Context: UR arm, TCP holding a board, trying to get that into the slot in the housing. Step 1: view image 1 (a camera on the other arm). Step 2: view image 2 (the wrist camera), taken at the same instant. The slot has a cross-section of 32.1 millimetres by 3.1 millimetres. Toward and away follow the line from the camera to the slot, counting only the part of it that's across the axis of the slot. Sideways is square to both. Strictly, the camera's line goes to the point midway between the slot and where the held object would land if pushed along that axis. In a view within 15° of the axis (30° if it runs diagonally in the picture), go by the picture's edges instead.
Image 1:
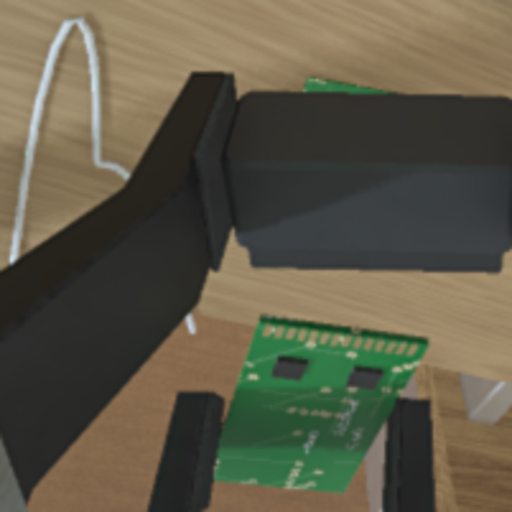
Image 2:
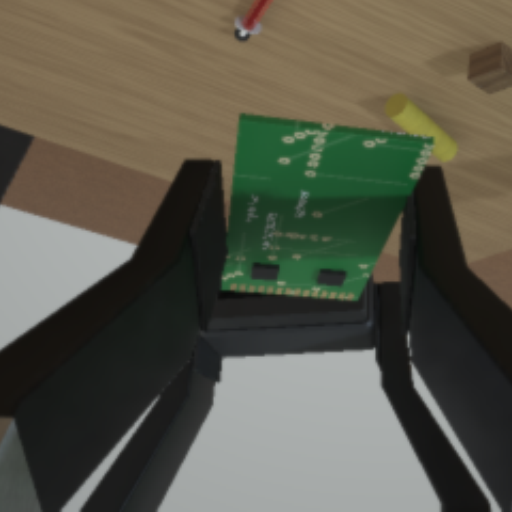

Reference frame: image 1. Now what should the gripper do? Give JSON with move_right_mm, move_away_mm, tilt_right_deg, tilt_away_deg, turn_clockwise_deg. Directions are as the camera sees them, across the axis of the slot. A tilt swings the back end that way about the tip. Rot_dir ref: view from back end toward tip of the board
{"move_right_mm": 6.5, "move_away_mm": 5.7, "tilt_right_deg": 16, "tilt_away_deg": -4, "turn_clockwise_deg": -2}

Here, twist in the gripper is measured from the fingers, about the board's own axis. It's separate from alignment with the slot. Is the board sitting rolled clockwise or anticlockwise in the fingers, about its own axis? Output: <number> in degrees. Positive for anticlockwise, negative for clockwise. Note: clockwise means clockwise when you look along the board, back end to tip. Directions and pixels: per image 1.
0

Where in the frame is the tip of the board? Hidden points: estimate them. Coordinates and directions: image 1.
[346, 329]

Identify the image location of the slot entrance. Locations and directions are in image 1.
[379, 238]

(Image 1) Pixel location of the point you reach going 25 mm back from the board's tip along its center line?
[315, 396]

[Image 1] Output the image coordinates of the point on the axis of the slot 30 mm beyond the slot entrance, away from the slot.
[382, 335]

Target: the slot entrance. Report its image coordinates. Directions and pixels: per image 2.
[281, 289]

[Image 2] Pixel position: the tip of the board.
[290, 291]

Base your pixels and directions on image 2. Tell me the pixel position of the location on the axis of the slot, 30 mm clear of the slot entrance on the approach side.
[256, 240]

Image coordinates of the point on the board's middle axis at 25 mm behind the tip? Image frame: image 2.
[304, 244]

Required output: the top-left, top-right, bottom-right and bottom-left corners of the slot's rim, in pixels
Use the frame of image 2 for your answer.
[218, 286], [345, 279], [345, 292], [217, 299]

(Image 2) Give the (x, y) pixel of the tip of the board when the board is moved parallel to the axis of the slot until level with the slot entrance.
[302, 316]

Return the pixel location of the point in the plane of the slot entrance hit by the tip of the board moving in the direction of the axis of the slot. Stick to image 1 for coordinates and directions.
[341, 273]
